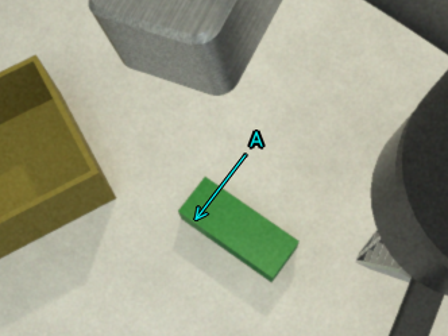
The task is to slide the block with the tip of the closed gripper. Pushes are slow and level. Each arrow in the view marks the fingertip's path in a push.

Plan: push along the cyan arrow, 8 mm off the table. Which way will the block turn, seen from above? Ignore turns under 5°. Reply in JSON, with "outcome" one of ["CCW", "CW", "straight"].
{"outcome": "CCW"}
